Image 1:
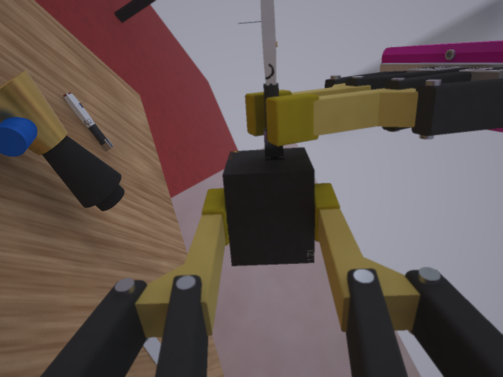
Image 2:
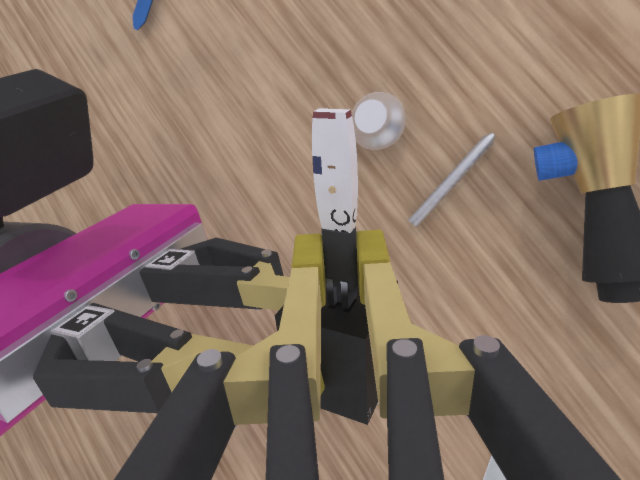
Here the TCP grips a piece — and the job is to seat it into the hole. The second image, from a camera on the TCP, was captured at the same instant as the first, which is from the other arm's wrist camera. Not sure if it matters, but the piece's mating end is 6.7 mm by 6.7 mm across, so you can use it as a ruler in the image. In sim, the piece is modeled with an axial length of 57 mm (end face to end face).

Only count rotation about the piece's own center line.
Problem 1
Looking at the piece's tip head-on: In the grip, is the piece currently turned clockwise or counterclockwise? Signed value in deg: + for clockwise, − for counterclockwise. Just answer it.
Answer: -25
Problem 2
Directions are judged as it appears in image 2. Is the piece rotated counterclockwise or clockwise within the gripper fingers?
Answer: clockwise
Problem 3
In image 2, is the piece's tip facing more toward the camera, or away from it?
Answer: away
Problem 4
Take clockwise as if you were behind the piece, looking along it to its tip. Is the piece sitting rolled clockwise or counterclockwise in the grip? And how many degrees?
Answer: clockwise, 25°
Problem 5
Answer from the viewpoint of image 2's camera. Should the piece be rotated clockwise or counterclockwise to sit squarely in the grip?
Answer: counterclockwise
